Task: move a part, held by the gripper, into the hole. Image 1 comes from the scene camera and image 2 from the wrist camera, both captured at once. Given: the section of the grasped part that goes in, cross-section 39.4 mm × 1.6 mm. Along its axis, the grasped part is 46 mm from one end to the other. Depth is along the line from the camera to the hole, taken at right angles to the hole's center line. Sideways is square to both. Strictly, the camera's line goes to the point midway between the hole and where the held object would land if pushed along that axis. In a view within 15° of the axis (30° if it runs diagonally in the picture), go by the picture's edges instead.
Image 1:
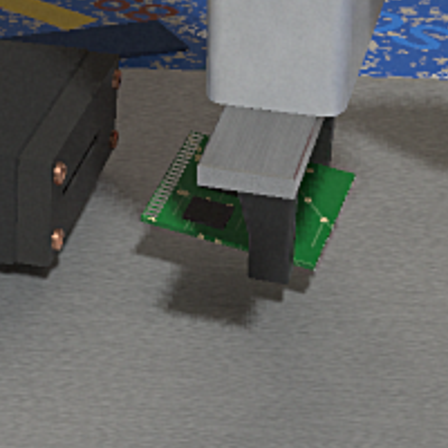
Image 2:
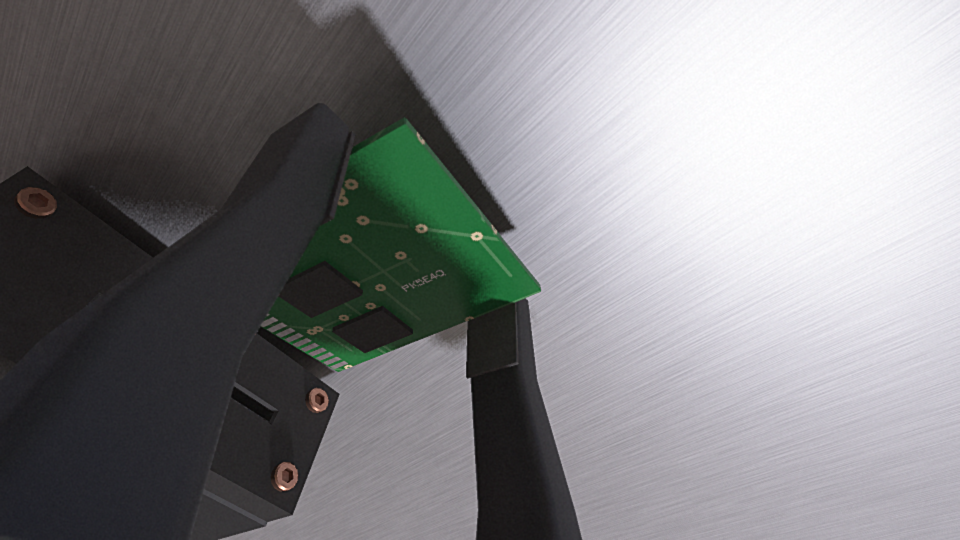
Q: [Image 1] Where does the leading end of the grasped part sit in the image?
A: (165, 174)
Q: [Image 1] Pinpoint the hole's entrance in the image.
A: (81, 164)
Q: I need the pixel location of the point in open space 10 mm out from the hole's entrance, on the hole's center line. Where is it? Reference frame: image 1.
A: (118, 168)
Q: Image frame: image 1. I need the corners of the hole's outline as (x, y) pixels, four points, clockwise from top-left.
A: (99, 131), (98, 139), (63, 199), (63, 191)
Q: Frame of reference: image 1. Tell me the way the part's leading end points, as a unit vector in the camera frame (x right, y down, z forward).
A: [-0.89, -0.30, 0.34]
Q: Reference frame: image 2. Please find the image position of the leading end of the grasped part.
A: (261, 323)
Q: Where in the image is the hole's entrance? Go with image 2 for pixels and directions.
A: (192, 363)
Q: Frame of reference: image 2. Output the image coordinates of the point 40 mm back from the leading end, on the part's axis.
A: (453, 233)
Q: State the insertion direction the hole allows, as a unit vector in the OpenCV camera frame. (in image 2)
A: [-0.79, 0.40, 0.46]
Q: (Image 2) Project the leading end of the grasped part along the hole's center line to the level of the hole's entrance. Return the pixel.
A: (192, 364)
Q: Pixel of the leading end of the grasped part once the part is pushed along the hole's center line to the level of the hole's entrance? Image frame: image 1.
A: (81, 164)
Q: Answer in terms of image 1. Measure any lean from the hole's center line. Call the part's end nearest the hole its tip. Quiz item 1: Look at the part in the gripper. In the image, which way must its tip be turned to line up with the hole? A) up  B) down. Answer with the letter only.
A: B
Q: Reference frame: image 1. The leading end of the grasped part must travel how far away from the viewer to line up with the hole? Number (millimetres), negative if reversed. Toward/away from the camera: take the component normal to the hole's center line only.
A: 0
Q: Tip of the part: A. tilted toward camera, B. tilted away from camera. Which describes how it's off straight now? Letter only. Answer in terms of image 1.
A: B
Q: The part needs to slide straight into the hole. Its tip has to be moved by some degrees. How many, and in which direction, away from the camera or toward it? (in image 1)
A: 4 degrees, toward the camera.
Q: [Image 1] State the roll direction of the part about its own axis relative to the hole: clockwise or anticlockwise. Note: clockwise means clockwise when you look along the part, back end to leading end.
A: anticlockwise
